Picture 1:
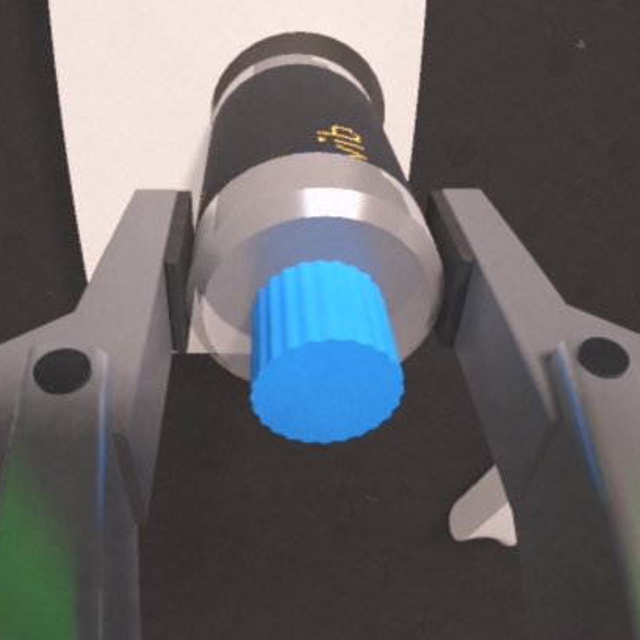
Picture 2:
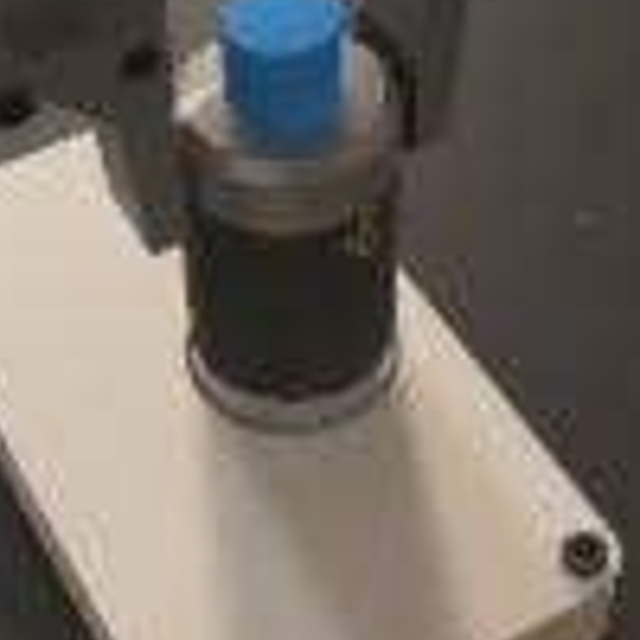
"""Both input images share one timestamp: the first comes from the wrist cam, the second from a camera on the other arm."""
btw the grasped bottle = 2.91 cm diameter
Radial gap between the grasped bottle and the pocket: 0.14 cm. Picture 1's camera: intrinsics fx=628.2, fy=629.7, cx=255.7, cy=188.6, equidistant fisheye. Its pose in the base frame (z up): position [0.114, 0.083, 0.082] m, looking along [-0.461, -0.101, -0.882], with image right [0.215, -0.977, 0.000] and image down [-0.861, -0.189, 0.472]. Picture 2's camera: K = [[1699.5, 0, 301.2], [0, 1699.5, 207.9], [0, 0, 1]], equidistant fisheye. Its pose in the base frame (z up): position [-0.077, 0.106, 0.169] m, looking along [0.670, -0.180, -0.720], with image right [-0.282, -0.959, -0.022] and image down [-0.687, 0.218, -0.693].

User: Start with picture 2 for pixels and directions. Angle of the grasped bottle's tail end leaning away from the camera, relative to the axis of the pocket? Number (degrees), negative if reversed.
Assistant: -0.1
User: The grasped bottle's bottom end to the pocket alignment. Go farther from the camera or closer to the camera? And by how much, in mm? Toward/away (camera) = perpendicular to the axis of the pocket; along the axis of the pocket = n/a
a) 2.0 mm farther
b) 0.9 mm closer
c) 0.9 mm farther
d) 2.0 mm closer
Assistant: a
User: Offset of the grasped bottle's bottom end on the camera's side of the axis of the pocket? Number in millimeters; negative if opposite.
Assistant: 2.0
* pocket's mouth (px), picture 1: (298, 117)
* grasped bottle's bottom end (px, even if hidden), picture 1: (294, 128)
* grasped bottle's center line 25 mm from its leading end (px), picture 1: (303, 195)
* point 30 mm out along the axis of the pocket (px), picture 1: (311, 198)
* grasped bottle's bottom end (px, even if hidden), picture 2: (293, 354)
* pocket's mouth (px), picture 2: (292, 347)
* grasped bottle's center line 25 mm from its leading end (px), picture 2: (289, 237)
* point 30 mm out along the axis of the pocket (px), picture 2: (287, 205)
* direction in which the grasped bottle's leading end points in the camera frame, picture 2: [0.02, 0.69, 0.72]
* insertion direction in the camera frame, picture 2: [0.02, 0.69, 0.72]
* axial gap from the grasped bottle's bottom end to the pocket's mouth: 0.9 mm
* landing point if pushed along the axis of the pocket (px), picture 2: (294, 358)
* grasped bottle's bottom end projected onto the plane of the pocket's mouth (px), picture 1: (293, 126)
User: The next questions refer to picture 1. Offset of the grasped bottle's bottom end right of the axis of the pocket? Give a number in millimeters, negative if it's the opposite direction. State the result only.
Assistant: -1.1
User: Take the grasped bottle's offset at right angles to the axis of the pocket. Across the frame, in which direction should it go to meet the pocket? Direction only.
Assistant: right
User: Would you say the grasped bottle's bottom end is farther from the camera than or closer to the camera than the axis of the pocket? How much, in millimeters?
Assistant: 1.7 mm farther
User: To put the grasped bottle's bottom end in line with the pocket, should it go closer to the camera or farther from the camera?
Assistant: closer
